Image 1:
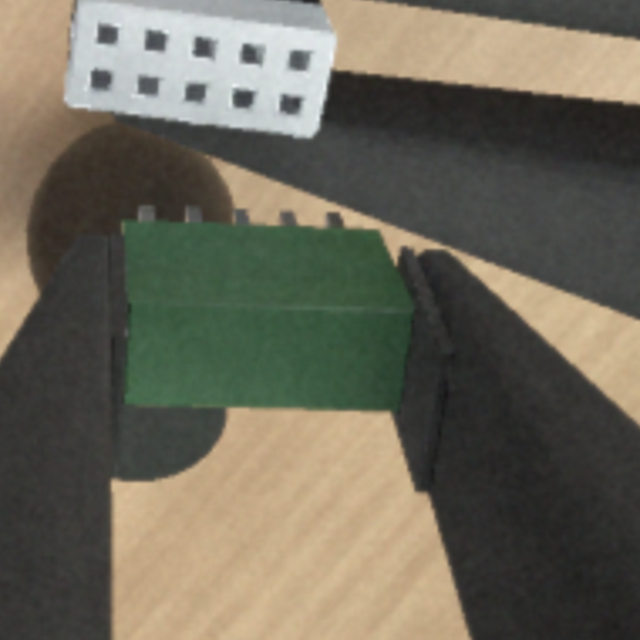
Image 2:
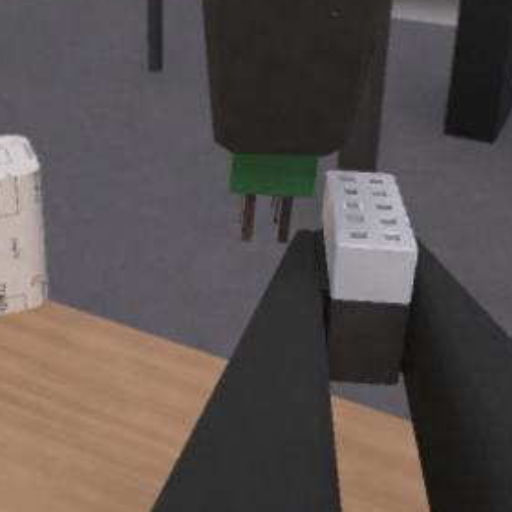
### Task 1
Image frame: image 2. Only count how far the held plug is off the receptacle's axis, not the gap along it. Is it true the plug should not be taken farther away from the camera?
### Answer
No

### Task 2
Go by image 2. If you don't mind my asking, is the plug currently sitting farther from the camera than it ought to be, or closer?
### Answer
closer

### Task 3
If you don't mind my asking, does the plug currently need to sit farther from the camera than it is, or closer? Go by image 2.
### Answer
farther

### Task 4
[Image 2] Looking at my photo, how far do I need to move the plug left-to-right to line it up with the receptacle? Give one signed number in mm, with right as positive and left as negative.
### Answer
+17 mm

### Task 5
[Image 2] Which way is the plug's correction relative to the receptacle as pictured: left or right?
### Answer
Right

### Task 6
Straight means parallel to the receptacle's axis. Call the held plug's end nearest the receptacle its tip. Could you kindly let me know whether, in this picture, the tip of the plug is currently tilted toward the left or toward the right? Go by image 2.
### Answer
The tip is tilted toward the left.

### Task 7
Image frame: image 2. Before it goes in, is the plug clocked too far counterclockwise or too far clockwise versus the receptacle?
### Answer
counterclockwise
